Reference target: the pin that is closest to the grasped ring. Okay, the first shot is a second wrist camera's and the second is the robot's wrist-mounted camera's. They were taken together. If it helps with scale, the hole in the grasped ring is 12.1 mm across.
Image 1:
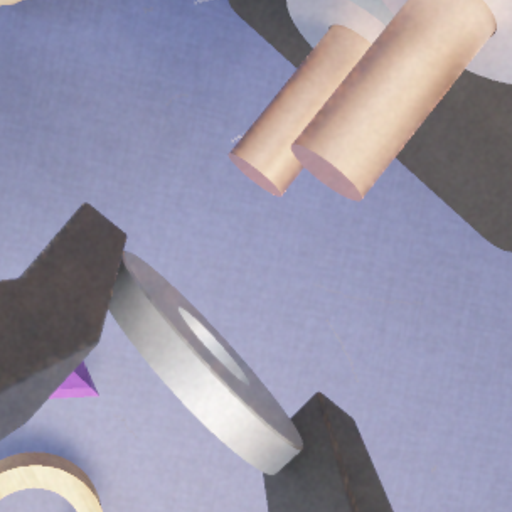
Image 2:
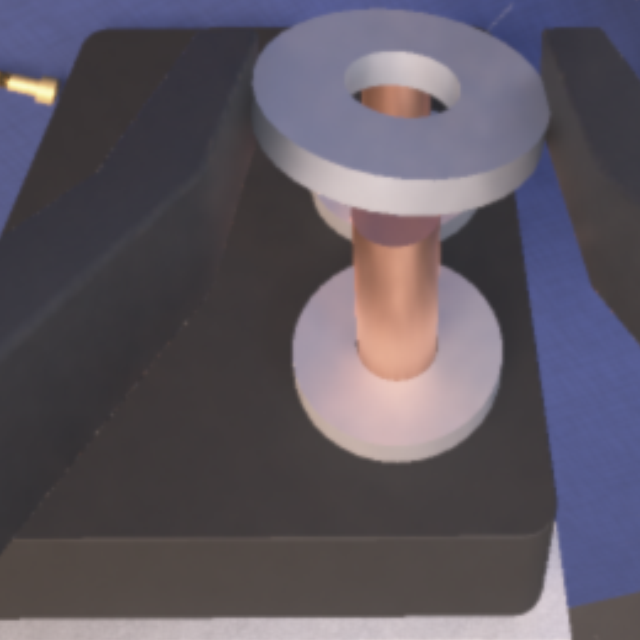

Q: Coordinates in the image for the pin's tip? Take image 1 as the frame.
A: [325, 172]
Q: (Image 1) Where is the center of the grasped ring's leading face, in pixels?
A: [213, 345]
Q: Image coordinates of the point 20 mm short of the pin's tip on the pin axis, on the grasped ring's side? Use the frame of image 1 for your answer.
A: [230, 292]
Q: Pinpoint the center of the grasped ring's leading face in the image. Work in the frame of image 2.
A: [398, 117]
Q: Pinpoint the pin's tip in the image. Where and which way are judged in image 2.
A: [395, 210]
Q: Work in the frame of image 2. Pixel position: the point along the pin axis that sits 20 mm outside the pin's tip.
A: [394, 95]
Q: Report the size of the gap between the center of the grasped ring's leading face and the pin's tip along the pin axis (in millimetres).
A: 26.4
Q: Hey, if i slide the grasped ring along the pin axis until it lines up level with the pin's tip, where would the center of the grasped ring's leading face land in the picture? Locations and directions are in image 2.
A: [399, 278]
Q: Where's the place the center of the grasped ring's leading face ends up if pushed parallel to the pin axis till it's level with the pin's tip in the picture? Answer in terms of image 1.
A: [353, 169]
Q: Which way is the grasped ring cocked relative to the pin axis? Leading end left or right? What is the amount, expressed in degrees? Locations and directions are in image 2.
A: 7 degrees left
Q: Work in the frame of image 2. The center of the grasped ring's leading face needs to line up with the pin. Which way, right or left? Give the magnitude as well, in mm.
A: 0.4 mm left
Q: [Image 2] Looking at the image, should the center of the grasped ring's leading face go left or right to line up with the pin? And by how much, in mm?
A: 0.4 mm left
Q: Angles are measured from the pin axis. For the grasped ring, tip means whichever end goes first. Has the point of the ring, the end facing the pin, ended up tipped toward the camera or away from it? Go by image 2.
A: Toward the camera
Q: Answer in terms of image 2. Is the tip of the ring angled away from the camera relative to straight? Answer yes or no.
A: no
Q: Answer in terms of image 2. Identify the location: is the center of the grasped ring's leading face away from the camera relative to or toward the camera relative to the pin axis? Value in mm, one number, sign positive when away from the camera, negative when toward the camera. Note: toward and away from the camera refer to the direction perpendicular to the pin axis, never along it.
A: -10.4
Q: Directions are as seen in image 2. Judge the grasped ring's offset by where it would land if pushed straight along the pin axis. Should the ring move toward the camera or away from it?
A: away
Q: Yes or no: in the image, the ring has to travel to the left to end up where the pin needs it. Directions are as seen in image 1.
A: Yes
